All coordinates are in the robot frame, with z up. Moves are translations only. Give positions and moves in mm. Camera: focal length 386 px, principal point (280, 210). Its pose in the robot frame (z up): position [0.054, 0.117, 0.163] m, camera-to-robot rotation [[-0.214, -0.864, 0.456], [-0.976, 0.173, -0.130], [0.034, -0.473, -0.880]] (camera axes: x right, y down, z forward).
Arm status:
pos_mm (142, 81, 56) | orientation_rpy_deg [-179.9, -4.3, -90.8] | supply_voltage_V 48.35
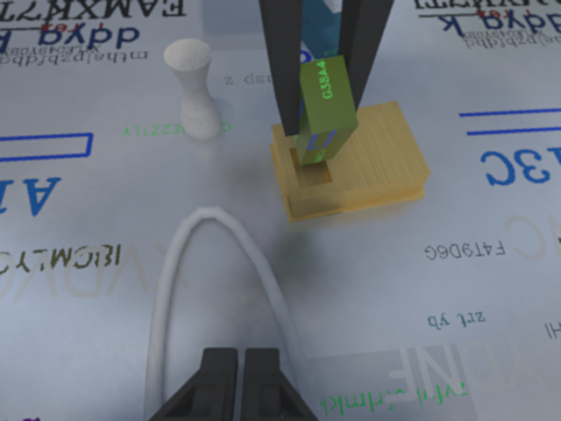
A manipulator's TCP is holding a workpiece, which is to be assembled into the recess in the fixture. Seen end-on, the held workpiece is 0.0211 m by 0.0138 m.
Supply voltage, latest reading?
48.35 V
